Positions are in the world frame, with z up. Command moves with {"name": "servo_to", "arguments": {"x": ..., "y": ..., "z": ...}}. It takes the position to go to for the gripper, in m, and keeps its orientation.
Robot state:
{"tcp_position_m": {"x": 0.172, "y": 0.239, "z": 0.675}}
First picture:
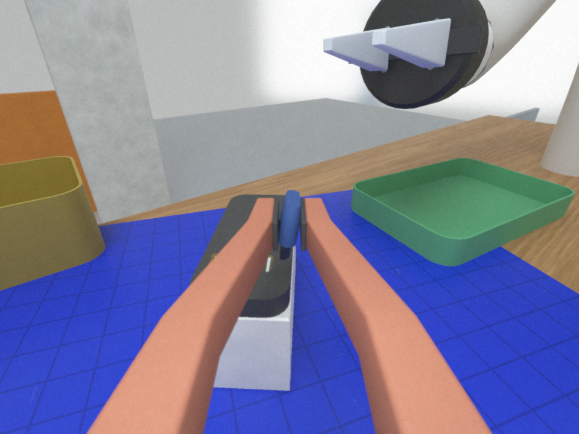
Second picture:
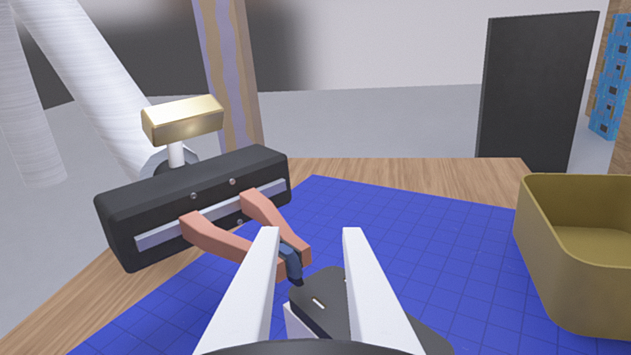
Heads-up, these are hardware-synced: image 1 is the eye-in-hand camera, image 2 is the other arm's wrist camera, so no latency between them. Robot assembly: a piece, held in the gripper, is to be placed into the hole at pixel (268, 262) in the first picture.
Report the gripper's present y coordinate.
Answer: 0.239 m

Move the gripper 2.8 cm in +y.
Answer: {"name": "servo_to", "arguments": {"x": 0.172, "y": 0.267, "z": 0.675}}
